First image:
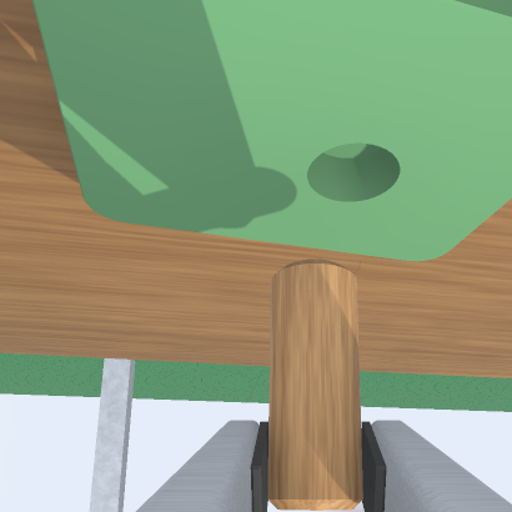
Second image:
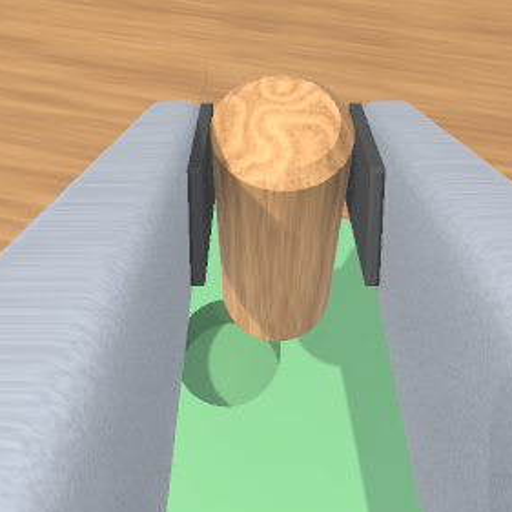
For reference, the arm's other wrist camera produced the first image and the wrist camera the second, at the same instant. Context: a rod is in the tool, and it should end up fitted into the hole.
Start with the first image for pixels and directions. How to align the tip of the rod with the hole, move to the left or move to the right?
Right
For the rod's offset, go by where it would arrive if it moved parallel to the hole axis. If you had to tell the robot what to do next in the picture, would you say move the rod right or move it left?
I'd say move it right.
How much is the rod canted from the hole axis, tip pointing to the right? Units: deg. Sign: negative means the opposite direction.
0
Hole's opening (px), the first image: [353, 175]
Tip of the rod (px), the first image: [313, 274]
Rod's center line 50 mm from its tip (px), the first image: [315, 503]
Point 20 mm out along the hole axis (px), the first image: [355, 252]
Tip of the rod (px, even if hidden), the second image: [276, 292]
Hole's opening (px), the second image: [227, 350]
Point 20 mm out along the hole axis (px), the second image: [224, 308]
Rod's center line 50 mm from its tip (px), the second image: [282, 124]
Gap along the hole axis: 25.1 mm
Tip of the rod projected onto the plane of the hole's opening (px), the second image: [273, 346]
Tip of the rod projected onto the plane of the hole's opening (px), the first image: [312, 177]
